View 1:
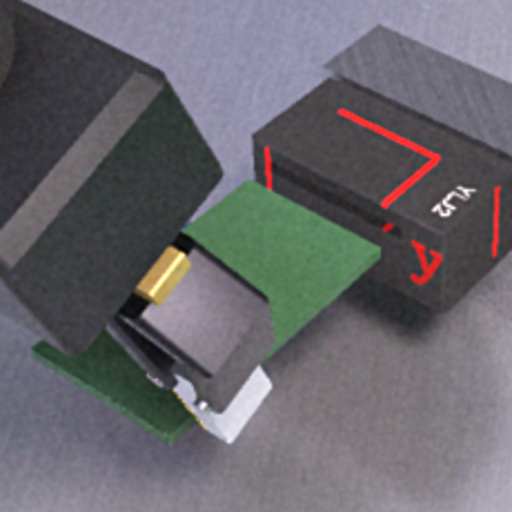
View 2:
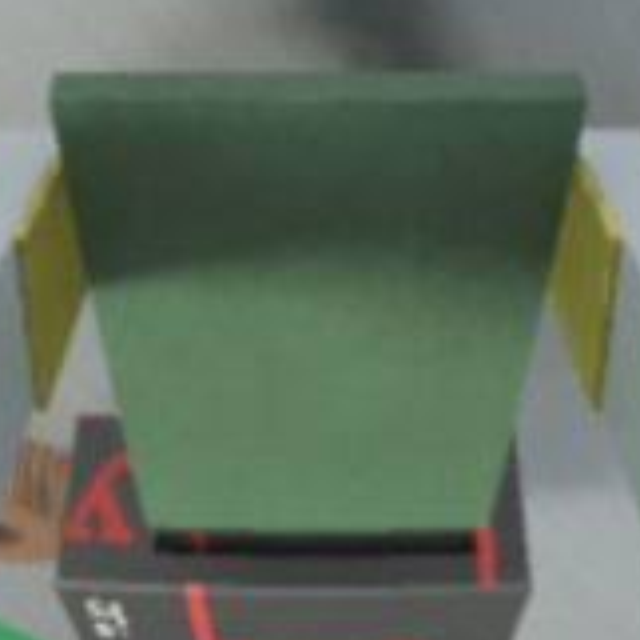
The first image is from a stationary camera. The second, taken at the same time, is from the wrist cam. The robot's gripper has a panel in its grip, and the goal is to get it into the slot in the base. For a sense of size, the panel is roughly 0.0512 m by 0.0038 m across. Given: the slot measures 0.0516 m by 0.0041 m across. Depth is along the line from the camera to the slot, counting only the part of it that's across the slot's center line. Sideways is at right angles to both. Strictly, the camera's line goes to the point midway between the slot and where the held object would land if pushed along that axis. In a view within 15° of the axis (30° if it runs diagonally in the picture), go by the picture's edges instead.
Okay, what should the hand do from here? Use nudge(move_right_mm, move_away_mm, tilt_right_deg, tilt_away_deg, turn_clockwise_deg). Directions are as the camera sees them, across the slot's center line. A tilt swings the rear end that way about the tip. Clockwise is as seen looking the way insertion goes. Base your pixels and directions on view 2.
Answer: nudge(-0.1, 0.0, 0, 0, 0)
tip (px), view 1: (313, 216)
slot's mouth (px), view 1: (334, 199)
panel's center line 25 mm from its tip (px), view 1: (257, 263)
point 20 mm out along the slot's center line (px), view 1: (291, 235)
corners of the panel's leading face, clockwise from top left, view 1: (249, 178), (381, 247), (381, 257), (249, 187)
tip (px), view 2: (317, 519)
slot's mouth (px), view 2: (316, 545)
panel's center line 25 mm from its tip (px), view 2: (317, 435)
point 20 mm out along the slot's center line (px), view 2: (316, 487)
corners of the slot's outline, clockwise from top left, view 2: (154, 531), (478, 531), (480, 554), (152, 554)
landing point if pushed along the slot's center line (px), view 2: (317, 545)
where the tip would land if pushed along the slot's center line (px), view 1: (334, 199)

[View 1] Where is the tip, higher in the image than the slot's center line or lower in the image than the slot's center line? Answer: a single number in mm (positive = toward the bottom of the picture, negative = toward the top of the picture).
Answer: -0.1

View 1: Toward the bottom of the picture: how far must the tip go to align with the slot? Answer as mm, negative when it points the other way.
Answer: +0.1
